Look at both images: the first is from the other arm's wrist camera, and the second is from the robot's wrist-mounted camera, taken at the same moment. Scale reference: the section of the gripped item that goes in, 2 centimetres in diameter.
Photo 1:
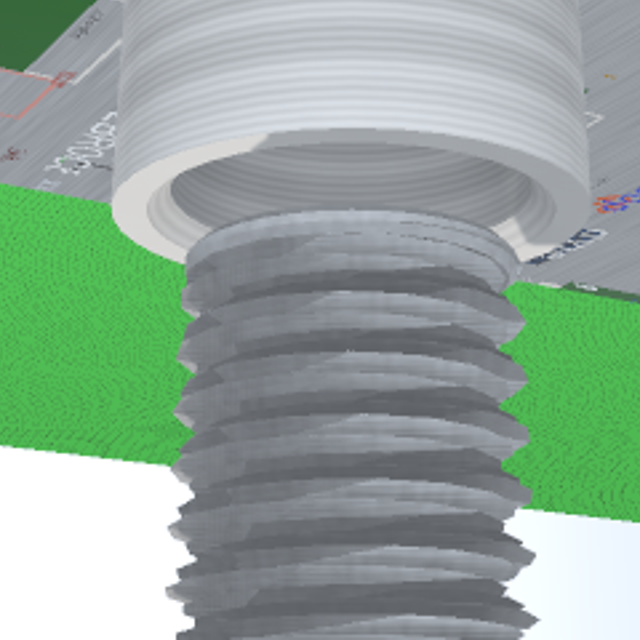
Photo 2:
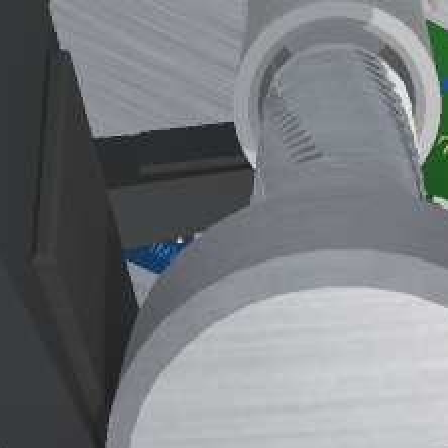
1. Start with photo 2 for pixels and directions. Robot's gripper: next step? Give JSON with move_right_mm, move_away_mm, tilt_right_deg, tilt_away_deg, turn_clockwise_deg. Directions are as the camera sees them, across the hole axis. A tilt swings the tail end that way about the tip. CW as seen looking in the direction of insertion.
{"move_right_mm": 0.0, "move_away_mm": 0.0, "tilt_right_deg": 0, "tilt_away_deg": 0, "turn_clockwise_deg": 0}
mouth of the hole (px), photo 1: (351, 216)
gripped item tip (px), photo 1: (351, 255)
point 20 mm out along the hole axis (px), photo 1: (351, 575)
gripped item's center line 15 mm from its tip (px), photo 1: (351, 524)
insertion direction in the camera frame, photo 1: [-0.01, -0.88, 0.47]
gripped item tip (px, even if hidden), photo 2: (337, 115)
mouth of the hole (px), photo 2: (336, 109)
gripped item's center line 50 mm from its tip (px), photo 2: (339, 268)
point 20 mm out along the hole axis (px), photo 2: (337, 160)
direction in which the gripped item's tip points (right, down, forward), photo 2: [0.01, -0.57, 0.82]
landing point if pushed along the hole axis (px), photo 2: (336, 109)
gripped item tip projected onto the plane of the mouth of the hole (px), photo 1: (351, 216)
